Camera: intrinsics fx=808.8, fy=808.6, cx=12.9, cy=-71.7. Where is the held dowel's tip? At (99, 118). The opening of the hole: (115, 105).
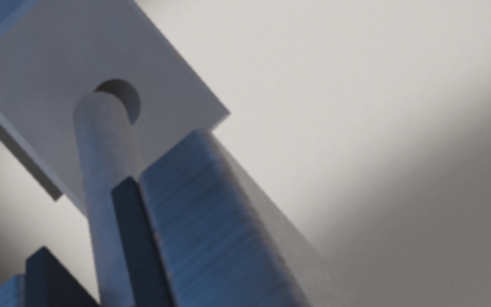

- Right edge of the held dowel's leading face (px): (126, 119)
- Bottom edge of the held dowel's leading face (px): (99, 144)
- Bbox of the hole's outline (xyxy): [89, 78, 140, 132]
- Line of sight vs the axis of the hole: 20°
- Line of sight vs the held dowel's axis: 22°
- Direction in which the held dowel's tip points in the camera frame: [0.02, -0.14, 0.99]
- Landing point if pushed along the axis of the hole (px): (86, 108)

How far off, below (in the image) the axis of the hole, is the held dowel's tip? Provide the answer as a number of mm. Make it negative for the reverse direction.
0.2

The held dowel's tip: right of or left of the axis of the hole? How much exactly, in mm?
4.0 mm left

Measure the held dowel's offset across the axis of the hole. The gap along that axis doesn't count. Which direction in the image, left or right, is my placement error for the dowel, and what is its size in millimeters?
Left, 4.0 mm

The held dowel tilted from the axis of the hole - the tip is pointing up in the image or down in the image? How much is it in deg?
9° up

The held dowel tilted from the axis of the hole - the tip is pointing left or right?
Right

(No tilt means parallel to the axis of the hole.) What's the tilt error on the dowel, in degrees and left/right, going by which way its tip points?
11° right
